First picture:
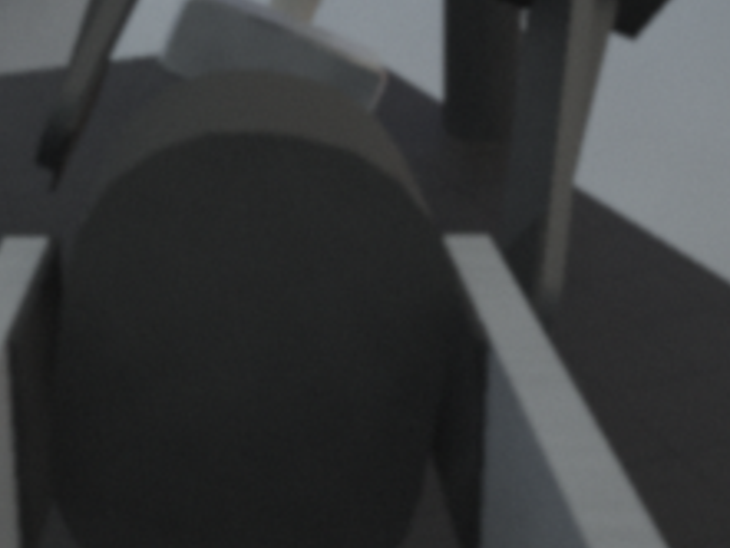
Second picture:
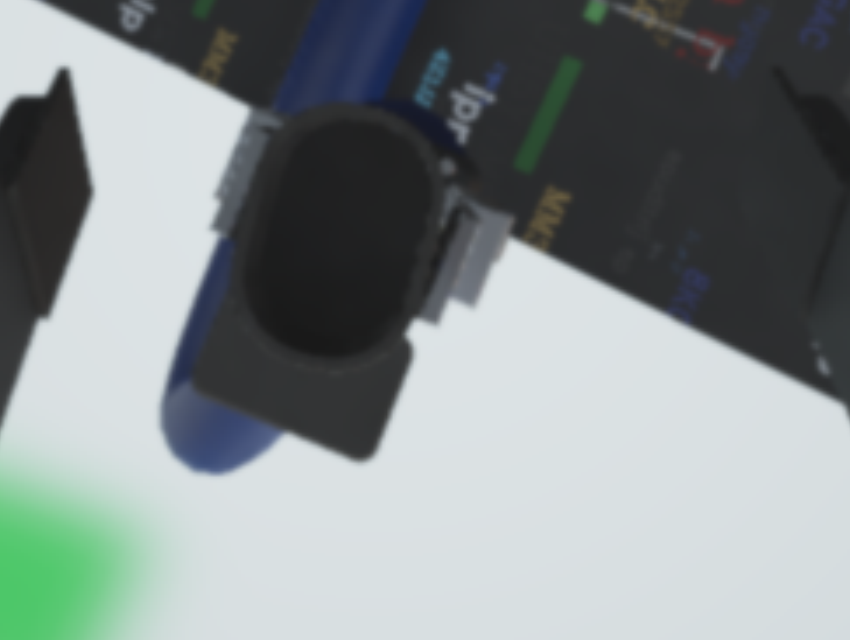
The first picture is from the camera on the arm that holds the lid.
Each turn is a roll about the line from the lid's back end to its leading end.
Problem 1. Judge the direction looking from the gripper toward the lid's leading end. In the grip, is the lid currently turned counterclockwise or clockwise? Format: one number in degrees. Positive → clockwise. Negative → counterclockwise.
+8
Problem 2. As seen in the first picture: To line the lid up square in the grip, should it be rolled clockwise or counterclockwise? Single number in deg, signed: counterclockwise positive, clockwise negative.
+8
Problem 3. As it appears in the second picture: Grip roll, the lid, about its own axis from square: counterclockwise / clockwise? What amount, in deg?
Counterclockwise, 8 deg
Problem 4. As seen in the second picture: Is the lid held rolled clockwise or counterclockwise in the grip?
Counterclockwise
